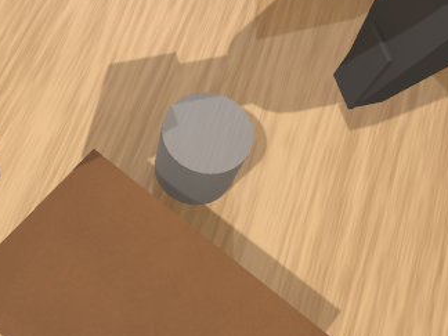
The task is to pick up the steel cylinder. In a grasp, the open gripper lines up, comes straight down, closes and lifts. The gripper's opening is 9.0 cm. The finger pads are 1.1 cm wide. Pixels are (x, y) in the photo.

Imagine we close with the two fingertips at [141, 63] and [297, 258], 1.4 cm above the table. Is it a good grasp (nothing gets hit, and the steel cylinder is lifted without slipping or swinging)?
Yes.
